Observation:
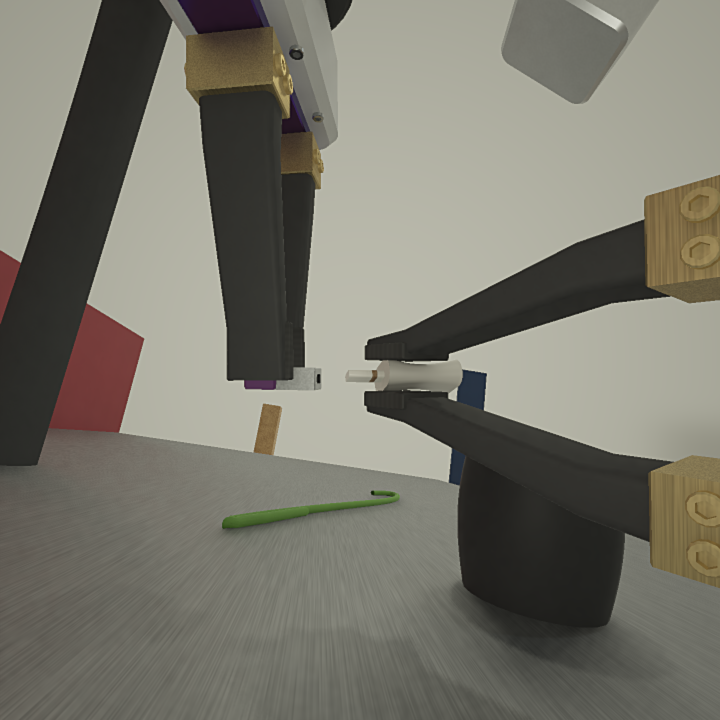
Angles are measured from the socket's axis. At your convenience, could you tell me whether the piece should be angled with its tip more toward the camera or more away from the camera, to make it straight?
Away
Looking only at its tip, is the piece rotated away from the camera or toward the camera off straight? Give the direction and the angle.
Toward the camera, 21°
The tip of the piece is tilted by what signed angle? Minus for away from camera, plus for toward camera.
+21°
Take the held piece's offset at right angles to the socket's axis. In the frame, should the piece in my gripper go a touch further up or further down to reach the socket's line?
down
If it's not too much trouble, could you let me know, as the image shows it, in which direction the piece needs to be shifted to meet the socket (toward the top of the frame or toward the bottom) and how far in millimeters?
Toward the bottom of the frame, 1.1 mm
